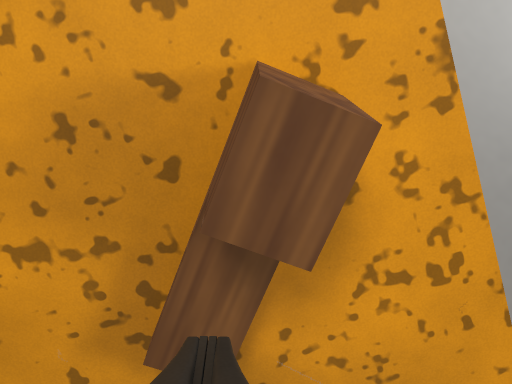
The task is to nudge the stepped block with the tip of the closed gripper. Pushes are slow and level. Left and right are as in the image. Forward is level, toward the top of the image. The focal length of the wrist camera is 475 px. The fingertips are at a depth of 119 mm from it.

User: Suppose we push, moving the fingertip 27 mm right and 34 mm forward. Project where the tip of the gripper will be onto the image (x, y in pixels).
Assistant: (322, 227)

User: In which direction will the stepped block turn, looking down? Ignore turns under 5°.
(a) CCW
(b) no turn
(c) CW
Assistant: a
